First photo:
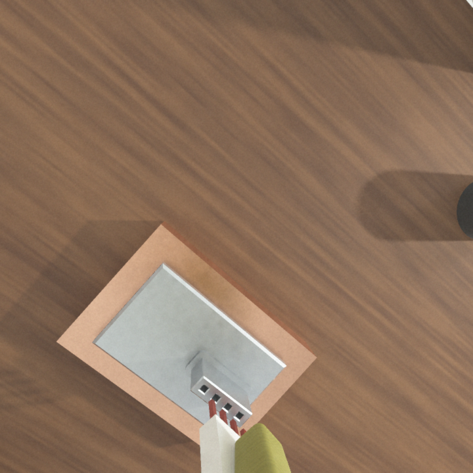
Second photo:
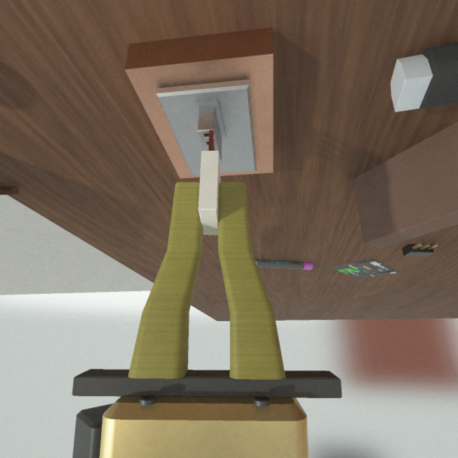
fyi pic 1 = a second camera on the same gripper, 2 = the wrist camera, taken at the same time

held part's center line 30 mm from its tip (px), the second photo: (210, 210)
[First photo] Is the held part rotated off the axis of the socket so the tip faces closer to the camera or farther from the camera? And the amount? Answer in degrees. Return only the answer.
closer, 2°
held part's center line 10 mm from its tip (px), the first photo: (231, 440)
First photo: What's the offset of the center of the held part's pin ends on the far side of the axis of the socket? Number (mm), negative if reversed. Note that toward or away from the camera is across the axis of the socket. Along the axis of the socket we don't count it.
4.0
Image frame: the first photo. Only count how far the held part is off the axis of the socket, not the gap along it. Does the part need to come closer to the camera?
Yes.
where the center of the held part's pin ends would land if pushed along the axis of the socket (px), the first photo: (227, 413)
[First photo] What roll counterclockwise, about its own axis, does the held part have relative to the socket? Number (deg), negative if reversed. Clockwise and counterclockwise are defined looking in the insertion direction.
-7
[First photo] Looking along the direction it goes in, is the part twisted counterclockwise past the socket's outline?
No.
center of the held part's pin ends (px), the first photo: (227, 416)
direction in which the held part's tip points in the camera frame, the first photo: [-0.14, -0.16, 0.98]
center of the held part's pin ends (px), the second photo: (212, 144)
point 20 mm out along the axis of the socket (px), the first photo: (227, 450)
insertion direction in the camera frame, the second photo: [0.01, -0.92, 0.38]
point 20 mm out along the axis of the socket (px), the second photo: (208, 189)
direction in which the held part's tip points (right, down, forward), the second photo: [0.01, -0.91, 0.41]
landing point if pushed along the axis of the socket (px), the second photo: (212, 141)
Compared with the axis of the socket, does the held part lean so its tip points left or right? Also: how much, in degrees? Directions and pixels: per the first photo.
left, 1°
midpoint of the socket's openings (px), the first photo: (222, 403)
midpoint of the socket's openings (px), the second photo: (210, 147)
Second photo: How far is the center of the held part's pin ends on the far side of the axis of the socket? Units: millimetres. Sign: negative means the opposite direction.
-4.1
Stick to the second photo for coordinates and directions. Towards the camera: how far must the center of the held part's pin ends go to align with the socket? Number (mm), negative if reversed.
-4.1
